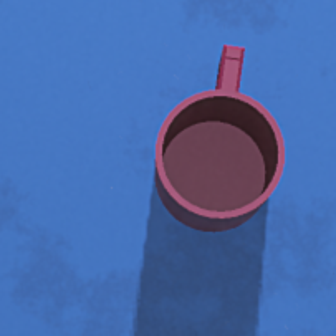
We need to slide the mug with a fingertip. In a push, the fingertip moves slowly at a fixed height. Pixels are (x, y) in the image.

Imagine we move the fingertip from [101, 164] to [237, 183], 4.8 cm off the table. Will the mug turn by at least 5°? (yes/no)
yes
